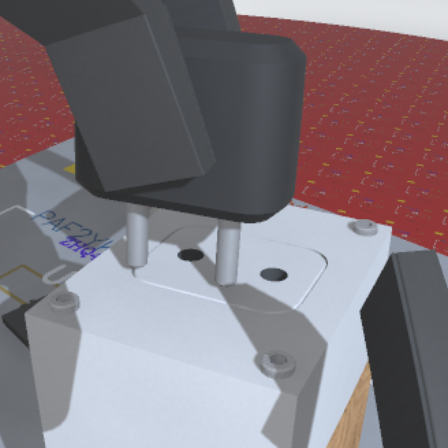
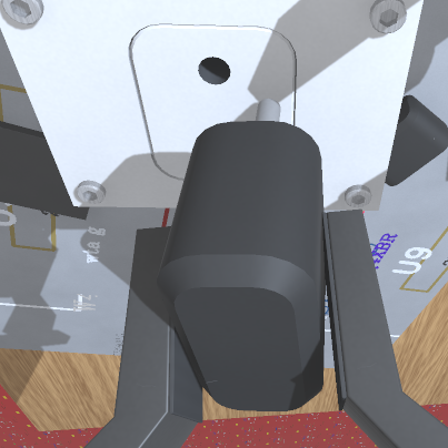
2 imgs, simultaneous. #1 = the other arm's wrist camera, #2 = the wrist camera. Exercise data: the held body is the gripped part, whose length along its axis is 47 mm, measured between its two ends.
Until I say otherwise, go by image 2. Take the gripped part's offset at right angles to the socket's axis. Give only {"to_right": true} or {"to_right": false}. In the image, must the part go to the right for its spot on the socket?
{"to_right": false}

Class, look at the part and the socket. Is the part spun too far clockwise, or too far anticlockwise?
anticlockwise

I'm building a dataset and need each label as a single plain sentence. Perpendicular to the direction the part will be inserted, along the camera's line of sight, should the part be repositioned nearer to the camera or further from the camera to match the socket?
It should be repositioned nearer to the camera.

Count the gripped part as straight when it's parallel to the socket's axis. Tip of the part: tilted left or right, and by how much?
Right by 4°

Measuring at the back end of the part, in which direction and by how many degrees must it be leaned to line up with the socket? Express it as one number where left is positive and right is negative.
-4°

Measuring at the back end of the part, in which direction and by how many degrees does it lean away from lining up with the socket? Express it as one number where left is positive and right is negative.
+4°
